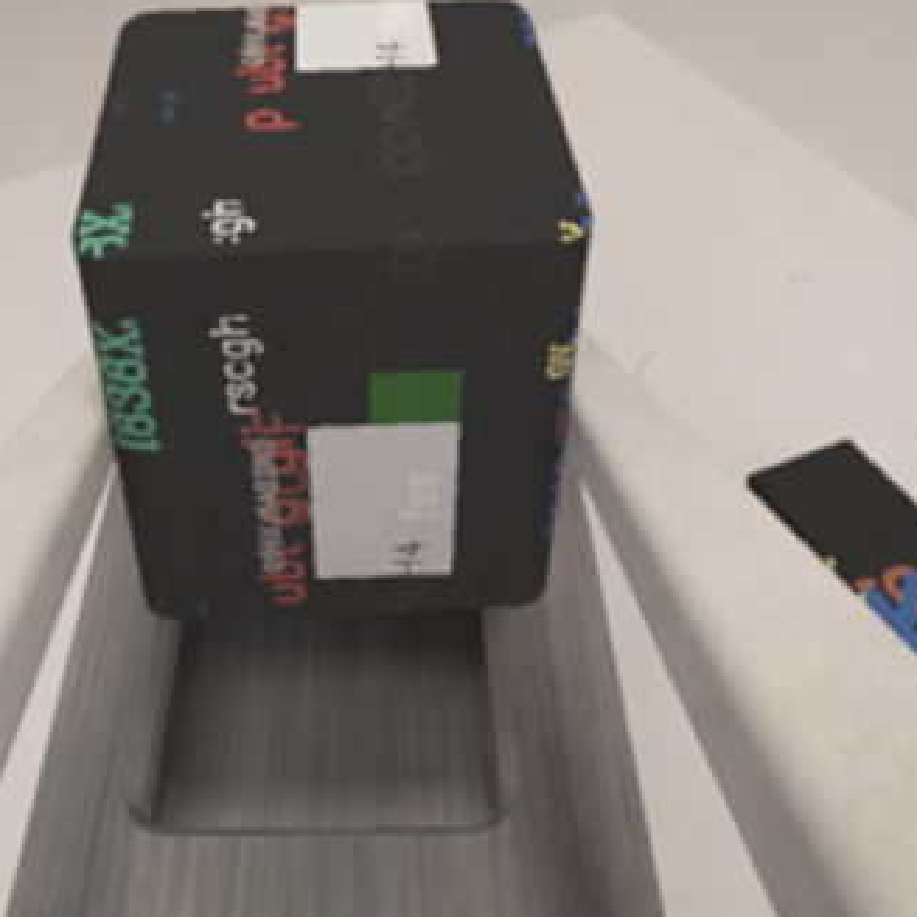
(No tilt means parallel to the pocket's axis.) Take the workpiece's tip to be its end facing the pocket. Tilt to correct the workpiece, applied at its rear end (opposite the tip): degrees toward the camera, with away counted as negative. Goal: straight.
-4°

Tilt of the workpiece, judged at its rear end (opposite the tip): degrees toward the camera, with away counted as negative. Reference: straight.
4°

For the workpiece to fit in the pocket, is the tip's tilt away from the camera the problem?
Yes

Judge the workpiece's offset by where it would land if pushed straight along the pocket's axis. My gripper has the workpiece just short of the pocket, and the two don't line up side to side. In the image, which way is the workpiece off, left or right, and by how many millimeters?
Right, 4.0 mm

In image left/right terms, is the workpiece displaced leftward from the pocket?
No

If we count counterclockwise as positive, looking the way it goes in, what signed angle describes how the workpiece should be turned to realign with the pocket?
-3°

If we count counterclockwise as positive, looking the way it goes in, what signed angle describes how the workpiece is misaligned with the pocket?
3°

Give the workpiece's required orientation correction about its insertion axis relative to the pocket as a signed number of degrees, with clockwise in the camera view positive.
3°
